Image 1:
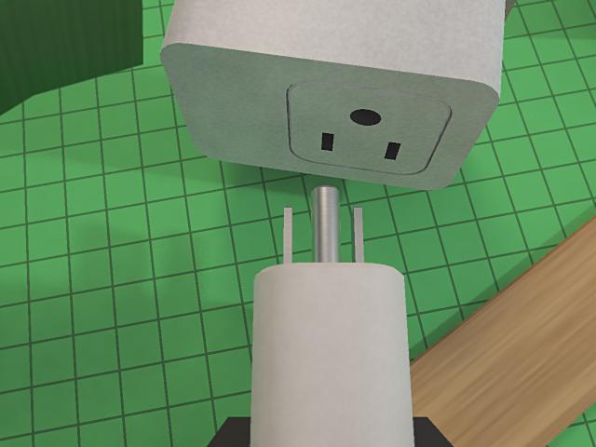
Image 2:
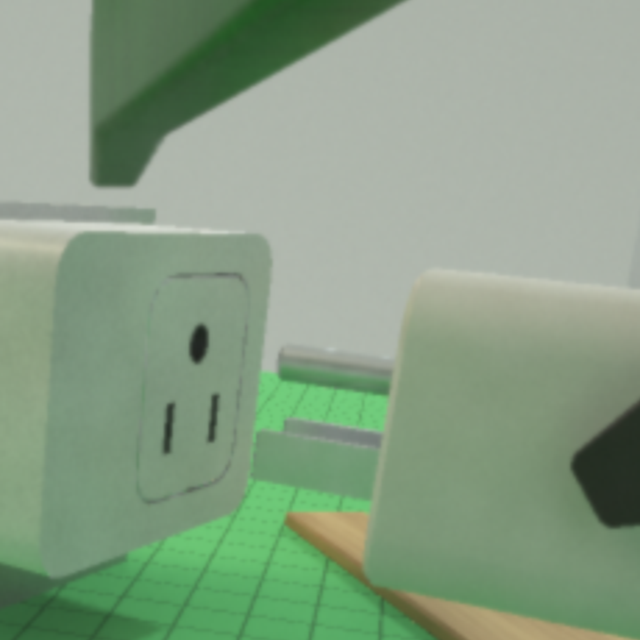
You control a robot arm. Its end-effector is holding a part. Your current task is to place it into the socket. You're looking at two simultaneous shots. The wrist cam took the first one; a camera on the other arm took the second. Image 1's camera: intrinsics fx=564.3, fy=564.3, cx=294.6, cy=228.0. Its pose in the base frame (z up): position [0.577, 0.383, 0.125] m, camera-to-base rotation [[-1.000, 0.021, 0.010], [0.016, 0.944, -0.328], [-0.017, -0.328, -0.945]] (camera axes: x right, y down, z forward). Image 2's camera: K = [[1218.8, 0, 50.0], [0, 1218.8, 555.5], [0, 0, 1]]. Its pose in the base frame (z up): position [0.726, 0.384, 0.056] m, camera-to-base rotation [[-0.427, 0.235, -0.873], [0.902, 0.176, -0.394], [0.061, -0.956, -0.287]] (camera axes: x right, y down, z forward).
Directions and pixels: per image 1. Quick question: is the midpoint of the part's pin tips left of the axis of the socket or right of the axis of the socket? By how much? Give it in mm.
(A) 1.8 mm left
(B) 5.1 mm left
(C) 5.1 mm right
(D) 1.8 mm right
B
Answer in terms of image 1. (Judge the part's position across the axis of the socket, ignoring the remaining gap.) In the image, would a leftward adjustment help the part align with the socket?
No
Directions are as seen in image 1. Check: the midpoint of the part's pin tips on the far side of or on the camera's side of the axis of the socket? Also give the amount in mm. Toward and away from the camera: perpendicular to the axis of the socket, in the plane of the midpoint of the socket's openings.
0.2 mm to the far side
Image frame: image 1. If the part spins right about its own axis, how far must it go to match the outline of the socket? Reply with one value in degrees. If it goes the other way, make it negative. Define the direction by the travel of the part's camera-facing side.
-1
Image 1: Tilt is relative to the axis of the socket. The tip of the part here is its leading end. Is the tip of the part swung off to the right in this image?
No.
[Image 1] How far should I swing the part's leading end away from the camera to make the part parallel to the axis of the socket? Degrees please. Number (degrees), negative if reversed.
1
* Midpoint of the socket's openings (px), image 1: (362, 133)
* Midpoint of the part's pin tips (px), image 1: (323, 201)
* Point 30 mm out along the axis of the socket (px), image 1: (339, 289)
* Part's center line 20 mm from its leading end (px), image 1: (325, 313)
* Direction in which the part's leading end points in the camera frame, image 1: [0.00, -0.95, 0.31]
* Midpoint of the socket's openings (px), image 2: (195, 386)
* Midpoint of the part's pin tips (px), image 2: (274, 407)
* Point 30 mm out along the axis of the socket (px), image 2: (405, 420)
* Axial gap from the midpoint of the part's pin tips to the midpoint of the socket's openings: 14.5 mm
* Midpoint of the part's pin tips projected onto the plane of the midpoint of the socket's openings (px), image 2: (176, 391)
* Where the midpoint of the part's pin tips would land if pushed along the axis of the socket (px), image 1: (334, 130)
